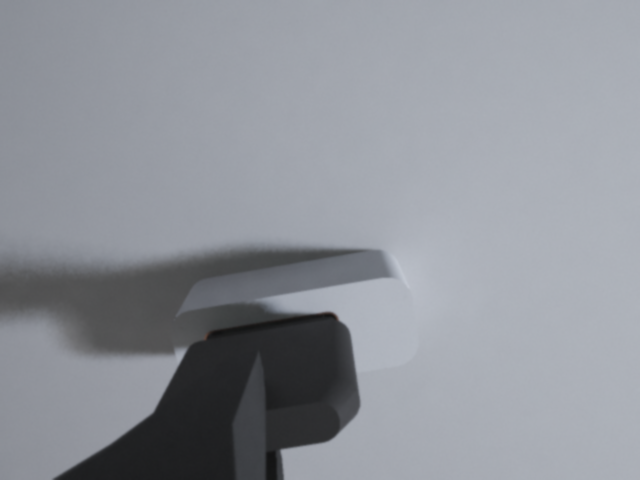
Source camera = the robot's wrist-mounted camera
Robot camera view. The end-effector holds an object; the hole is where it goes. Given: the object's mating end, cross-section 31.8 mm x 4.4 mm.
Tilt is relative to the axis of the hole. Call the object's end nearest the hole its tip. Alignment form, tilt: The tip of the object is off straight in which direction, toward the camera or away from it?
The tip is off straight by 3.1° away from the camera.
